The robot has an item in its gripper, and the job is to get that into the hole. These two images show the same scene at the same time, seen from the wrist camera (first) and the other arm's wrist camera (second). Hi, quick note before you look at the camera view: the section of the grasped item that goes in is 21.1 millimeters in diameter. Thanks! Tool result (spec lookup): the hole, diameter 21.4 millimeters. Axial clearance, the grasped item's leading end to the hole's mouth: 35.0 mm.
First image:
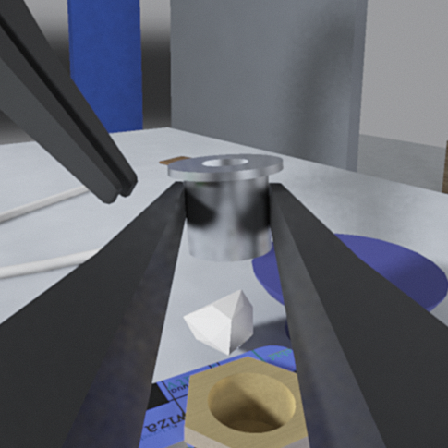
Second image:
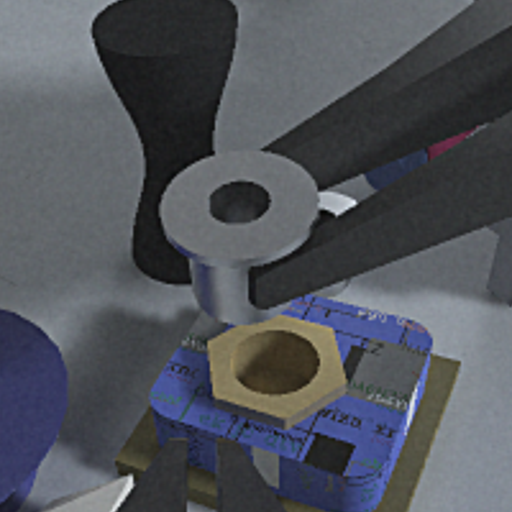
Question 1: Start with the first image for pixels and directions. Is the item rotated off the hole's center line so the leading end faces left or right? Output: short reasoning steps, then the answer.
Leading end at (229, 247)
20 mm back along its center line: (225, 169)
If it were straight, that would be at (230, 170)
The difference has a component of 5.7 px left
At about 4.07 px/mm, that's 5.7 / 4.07 = 1.4 mm
Its back end leans asin(1.4 / 20) = 4° that way, so its leading end points right
So: Right
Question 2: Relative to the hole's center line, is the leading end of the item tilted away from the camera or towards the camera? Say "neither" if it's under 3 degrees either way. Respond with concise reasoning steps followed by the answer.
If it were straight, the item would be seen about 68° from end-on
It's seen about 72° from end-on
Its back end leans 72 - 68 = 4° away from the camera, so its leading end points towards the camera
So: Towards
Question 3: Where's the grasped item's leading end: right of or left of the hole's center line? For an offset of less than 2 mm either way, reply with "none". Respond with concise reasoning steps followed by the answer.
Leading end at (229, 247), hole at (251, 400)
Gap along the axis ≈ 35.0 mm
Pushed straight in, it lands at (228, 371)
Its miss has a component of 23.4 px left
Scale that way ≈ 3.93 px/mm
Offset = 23.4 / 3.93 = 6.0 mm
So: Left
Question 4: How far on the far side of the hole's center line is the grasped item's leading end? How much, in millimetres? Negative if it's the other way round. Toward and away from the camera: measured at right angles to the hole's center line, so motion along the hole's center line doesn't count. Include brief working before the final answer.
The first image: leading end at (229, 247), hole at (251, 400)
The second image: leading end at (245, 284), hole at (274, 361)
Let g be the gap along the axis, d the offset away from the first image's camera, and s the offset to the right in the first image
s ≈ -6.0 mm
In the first image it looks 34.2 mm out along the axis: 0.79 g + 0.61 d + 0.02 s = 34.2
In the second image it looks 15.6 mm out along the axis: 0.68 g - 0.42 d + 0.6 s = 15.6
Solving: g = 35.0 mm, d = 10.9 mm
So: 10.9
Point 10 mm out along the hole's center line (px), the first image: (252, 363)
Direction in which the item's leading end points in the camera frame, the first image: [0.06, 0.99, 0.12]
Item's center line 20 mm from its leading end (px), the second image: (239, 209)
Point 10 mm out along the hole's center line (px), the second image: (274, 332)
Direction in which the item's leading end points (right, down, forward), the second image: [0.12, 0.58, 0.81]
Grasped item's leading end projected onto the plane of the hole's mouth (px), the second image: (251, 397)
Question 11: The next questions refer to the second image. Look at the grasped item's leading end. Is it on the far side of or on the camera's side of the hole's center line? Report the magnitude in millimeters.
Camera's side, 11.0 mm
